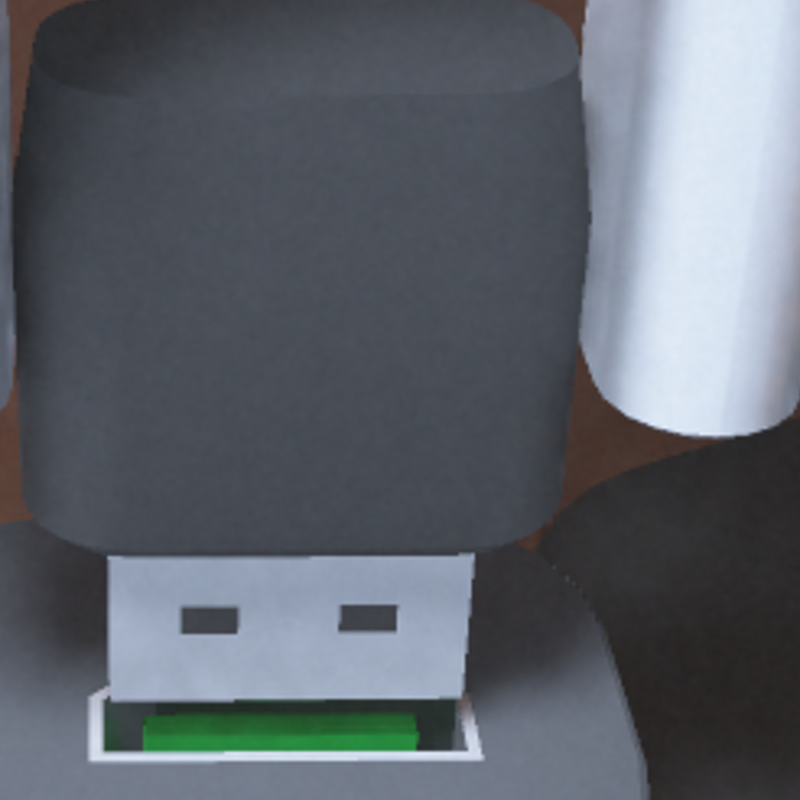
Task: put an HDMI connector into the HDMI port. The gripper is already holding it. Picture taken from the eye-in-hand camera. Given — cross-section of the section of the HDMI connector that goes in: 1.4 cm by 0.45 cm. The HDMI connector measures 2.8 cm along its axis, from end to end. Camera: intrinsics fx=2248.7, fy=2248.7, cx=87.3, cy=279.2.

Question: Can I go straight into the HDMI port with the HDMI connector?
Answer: Yes. It's lined up and straight, so guide it straight in.
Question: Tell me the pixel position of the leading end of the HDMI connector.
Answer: (281, 667)
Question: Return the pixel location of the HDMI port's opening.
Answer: (280, 709)
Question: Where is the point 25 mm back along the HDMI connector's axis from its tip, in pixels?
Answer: (301, 112)
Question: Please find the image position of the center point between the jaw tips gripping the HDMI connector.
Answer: (295, 341)
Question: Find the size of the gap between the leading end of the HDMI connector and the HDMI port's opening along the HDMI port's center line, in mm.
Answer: 2.0 mm
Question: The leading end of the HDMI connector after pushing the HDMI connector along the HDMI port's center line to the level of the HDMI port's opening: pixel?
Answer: (280, 706)
